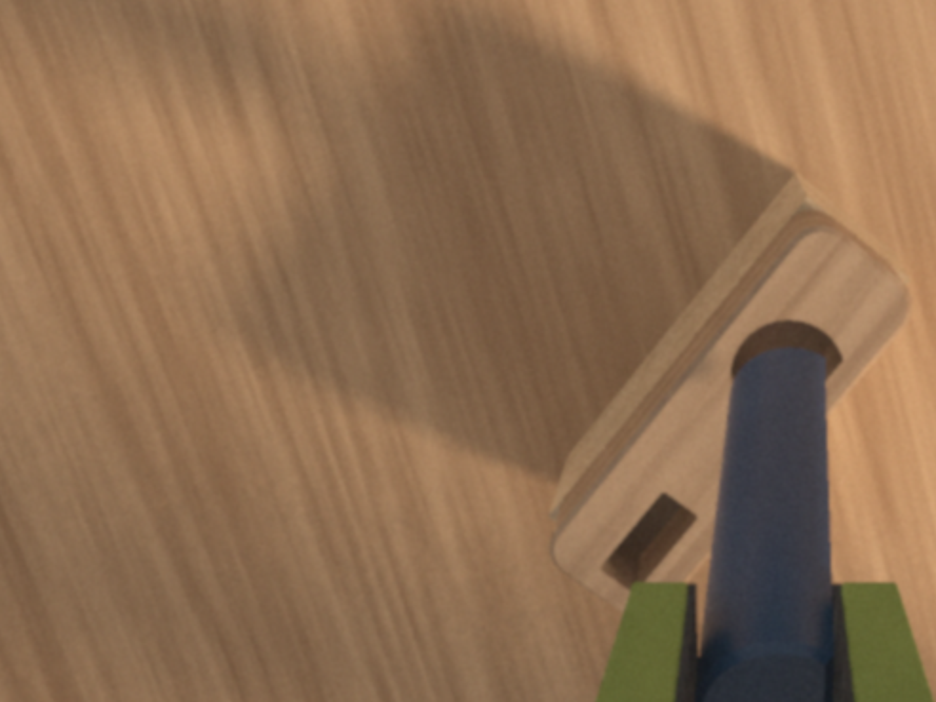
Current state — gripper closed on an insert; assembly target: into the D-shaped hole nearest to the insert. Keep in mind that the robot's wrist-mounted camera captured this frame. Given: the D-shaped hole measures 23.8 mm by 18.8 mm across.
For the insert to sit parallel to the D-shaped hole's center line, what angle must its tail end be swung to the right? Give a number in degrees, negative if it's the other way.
6
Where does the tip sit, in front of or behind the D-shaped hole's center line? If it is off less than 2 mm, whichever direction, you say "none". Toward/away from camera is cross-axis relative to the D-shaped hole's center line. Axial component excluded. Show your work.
Tip at [789, 399], D-shaped hole at [788, 375]
Gap along the axis ≈ 18.3 mm
Pushed straight in, it lands at [784, 373]
Its miss has a component of 3.6 px toward the viewer
Scale that way ≈ 4.66 px/mm
Offset = 3.6 / 4.66 = 0.8 mm
Final answer: none
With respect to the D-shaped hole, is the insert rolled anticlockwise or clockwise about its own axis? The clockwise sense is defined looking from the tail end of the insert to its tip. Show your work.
Across its tip, its midline runs from [748, 398] to [830, 399]
Matched to the D-shaped hole, that would run from [757, 375] to [821, 422]
So it's rolled about 39° anticlockwise
Final answer: Anticlockwise
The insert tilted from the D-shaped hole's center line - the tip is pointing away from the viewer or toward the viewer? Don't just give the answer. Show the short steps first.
Tip at [789, 399]
50 mm back along its center line: [785, 548]
If it were straight, that would be at [808, 495]
The difference has a component of 50.4 px away from the viewer
At about 5.99 px/mm, that's 50.4 / 5.99 = 8.4 mm
Its tail end leans asin(8.4 / 50) = 10° that way, so its tip points toward the viewer
Final answer: Toward
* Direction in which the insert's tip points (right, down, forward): [0.03, -0.44, 0.90]
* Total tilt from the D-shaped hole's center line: 11°
